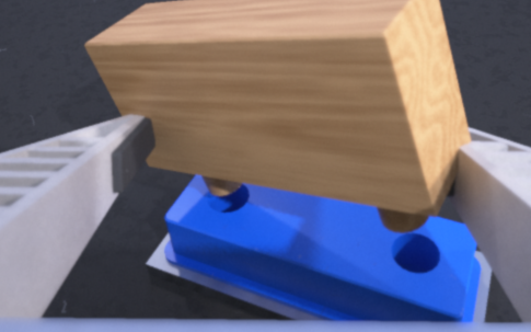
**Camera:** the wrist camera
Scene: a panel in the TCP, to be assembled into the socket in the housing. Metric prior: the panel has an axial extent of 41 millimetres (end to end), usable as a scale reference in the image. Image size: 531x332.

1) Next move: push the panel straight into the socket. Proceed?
Not yet. Tilt the panel's top 15 degrees right and 8 degrees closer to the camera, pivoting on its bottom. Twist it 8 degrees counterclockwise, as seen from its top. Move the panel 1.8 mm right and 3.4 mm farther from the camera. Then guide it straight in.
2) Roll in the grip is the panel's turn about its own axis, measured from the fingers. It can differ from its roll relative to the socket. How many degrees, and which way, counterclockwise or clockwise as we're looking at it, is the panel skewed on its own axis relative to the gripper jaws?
33 degrees clockwise
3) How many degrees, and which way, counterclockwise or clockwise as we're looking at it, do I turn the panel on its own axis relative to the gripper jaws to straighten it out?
33 degrees counterclockwise
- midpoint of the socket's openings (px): (316, 222)
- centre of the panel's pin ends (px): (306, 198)
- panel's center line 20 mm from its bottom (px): (273, 117)
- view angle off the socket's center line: 40 degrees
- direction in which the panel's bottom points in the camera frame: [0.32, 0.86, 0.41]
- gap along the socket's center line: 11.2 mm
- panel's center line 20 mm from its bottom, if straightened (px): (302, 121)
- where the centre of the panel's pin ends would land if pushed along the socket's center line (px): (308, 235)
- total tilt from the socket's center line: 17 degrees
